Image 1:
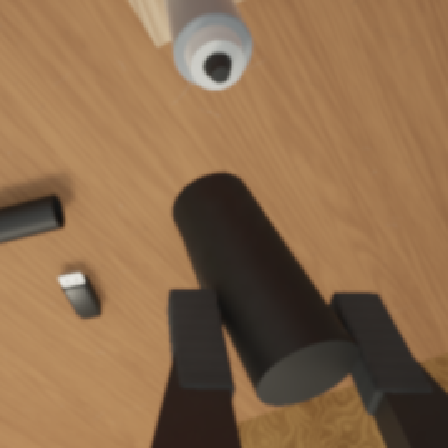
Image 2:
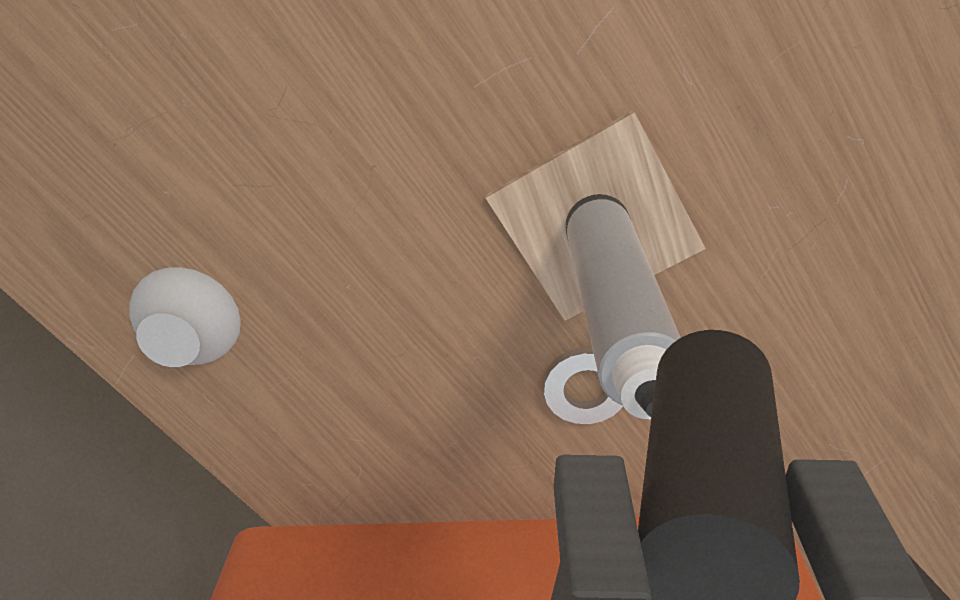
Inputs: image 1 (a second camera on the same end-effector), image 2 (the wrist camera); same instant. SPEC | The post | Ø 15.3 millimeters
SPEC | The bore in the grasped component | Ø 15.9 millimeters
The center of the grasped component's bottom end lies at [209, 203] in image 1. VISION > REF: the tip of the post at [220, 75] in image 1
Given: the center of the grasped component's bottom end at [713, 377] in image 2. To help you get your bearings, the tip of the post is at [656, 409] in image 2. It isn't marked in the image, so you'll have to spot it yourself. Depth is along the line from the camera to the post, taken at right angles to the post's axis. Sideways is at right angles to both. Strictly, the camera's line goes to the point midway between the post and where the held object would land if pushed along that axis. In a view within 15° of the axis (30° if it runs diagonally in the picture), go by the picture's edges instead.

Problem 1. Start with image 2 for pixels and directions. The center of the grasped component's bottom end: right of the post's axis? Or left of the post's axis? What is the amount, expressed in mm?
12.2 mm right

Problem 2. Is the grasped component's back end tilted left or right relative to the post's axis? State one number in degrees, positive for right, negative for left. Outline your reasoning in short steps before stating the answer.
Leading end at [713, 377]
30 mm back along its center line: [713, 486]
If it were straight, that would be at [767, 496]
The difference has a component of 47.1 px left
At about 7.24 px/mm, that's 47.1 / 7.24 = 6.5 mm
Its back end leans asin(6.5 / 30) = 13° that way, so its leading end points right
=> -13

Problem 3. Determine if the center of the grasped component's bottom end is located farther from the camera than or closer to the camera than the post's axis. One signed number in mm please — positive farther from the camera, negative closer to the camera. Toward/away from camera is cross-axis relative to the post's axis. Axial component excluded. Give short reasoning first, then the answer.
Image 2: leading end at [713, 377], post at [656, 409]
Image 1: leading end at [209, 203], post at [220, 75]
Let g be the gap along the axis, d the offset away from image 2's camera, and s the offset to the right in image 2
s ≈ 12.2 mm
In image 2 it looks -2.7 mm out along the axis: 0.62 g + 0.79 d - 0.05 s = -2.7
In image 1 it looks 28.1 mm out along the axis: 0.47 g - 0.88 d + 0.02 s = 28.1
Solving: g = 22.0 mm, d = -19.9 mm
=> -19.9

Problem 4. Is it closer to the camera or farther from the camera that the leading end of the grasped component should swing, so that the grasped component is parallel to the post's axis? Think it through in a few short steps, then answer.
Leading end at [713, 377]
30 mm back along its center line: [713, 486]
If it were straight, that would be at [767, 496]
The difference has a component of 19.7 px closer to the camera
At about 5.26 px/mm, that's 19.7 / 5.26 = 3.7 mm
Its back end leans asin(3.7 / 30) = 7° that way, so its leading end points farther from the camera
=> closer
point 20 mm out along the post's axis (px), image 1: [233, 116]
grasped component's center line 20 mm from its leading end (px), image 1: [243, 262]
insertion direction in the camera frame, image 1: [0.01, -0.60, 0.80]
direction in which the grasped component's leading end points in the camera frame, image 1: [-0.24, -0.61, 0.76]
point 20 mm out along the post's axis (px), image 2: [676, 471]
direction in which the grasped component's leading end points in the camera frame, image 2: [0.26, -0.43, 0.86]
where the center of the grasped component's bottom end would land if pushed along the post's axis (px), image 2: [685, 316]
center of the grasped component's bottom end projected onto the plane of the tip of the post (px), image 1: [199, 152]

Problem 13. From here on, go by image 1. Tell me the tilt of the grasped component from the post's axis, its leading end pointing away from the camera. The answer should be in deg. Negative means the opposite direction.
-6

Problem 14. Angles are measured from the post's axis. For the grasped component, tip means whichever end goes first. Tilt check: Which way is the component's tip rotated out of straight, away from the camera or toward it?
The tip is rotated 6° toward the camera.
